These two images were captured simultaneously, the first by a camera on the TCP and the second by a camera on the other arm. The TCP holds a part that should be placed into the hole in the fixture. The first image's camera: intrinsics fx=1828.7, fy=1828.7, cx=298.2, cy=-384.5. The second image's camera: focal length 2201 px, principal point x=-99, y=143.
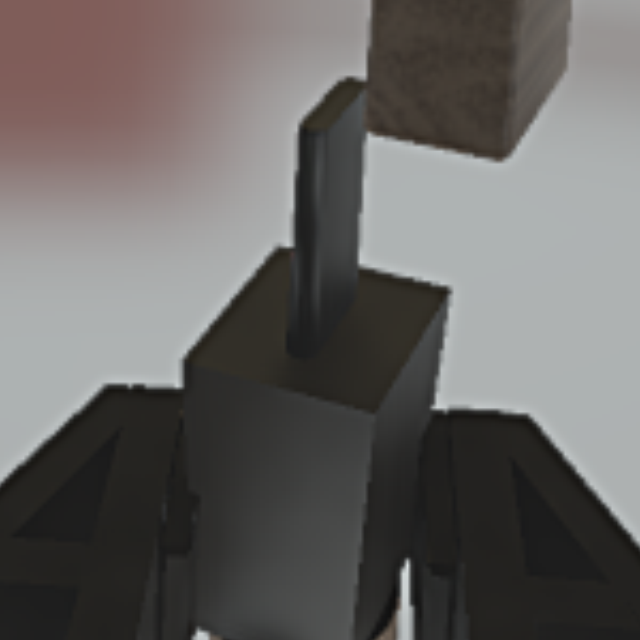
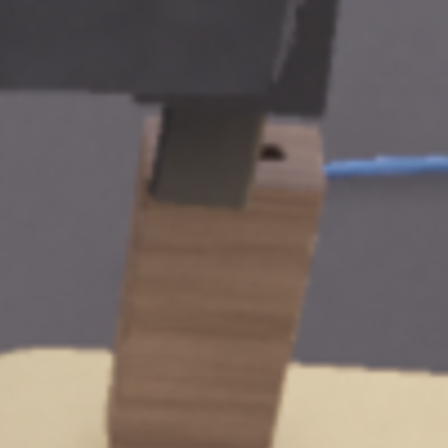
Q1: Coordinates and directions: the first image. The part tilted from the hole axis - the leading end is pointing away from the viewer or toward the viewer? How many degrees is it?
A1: Toward, 1°
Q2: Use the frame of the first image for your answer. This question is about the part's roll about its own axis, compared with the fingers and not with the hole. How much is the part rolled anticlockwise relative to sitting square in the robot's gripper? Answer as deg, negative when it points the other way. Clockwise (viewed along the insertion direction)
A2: 19
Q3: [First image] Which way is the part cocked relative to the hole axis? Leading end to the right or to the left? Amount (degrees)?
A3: 0°
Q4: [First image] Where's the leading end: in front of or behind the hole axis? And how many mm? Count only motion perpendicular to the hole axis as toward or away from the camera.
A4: In front, 1.2 mm
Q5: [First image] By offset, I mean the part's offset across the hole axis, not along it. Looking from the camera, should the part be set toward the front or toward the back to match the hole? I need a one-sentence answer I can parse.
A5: It should be set toward the back.
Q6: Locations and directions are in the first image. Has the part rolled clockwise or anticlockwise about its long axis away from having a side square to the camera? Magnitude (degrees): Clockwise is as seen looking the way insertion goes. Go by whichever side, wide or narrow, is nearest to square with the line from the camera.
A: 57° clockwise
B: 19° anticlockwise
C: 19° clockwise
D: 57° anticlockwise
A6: B
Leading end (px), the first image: x=334, y=103
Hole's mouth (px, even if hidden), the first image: x=468, y=102
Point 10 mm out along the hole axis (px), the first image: x=456, y=266
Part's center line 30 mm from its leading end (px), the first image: x=307, y=575
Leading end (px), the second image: x=198, y=199
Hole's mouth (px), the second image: x=234, y=149
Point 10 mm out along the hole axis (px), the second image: x=250, y=53
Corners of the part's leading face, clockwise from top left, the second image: x=150, y=188, x=244, y=196, x=246, y=210, x=150, y=202
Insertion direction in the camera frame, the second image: [-0.04, 0.77, 0.63]
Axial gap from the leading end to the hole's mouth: 0.3 mm
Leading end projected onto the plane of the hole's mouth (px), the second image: x=197, y=202
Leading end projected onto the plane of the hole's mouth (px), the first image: x=334, y=98
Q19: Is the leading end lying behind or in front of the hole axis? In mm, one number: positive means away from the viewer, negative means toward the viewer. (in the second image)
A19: -7.4
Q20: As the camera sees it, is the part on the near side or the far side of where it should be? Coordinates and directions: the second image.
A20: the near side
